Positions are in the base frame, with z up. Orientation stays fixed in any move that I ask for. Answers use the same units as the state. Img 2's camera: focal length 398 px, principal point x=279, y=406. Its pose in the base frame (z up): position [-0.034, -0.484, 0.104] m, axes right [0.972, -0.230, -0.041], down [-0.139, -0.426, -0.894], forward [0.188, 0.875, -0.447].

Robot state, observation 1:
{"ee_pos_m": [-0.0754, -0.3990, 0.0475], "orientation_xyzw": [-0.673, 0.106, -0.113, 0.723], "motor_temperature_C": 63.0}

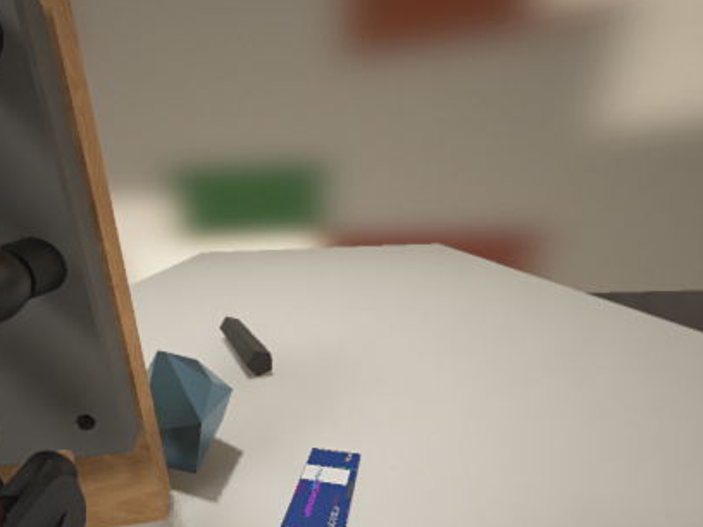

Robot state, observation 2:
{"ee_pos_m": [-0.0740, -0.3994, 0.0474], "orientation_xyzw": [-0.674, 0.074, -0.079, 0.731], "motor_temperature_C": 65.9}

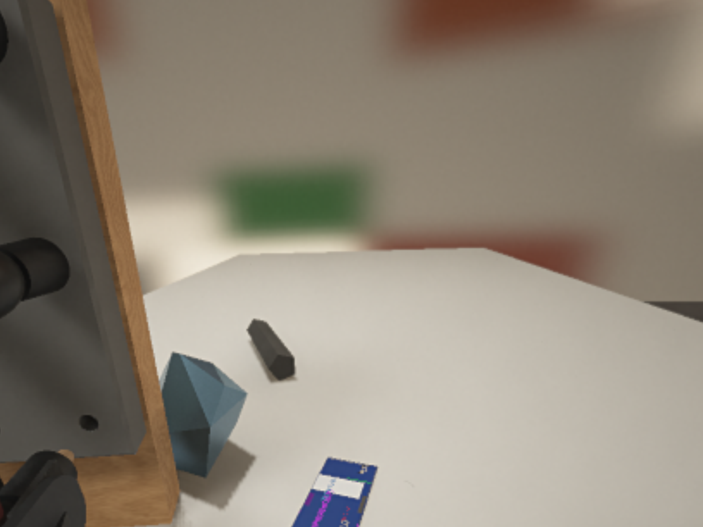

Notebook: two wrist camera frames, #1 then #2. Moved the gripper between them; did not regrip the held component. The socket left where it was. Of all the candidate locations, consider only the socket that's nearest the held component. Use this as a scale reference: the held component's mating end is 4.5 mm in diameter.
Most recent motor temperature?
65.9 C
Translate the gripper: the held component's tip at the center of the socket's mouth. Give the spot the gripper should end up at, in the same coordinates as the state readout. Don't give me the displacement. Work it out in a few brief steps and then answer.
Now at [-0.0740, -0.3994, 0.0474]
Move by [0.0053, 0.0082, 0.0048]
x: -0.0740 + 0.0053 = -0.0687
y: -0.3994 + 0.0082 = -0.3912
z: 0.0474 + 0.0048 = 0.0522
=> [-0.0687, -0.3912, 0.0522]
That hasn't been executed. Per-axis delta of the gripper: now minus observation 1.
[0.0014, -0.0004, -0.0001]
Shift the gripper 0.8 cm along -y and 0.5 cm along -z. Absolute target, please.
[-0.0740, -0.4074, 0.0424]
